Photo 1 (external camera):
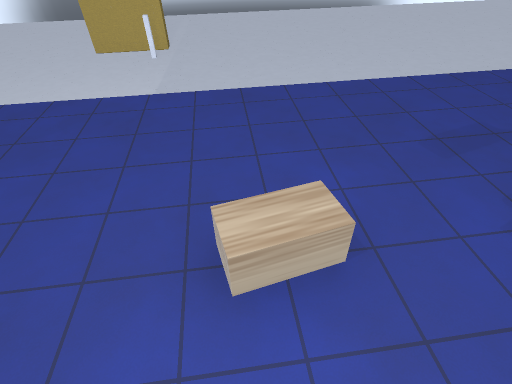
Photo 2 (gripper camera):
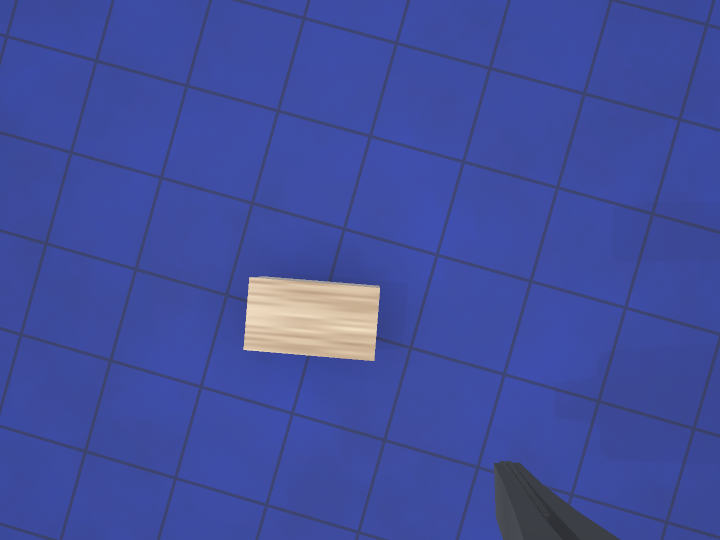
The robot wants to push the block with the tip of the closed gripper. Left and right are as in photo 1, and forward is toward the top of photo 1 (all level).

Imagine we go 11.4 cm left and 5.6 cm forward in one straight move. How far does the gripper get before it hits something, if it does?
All the way
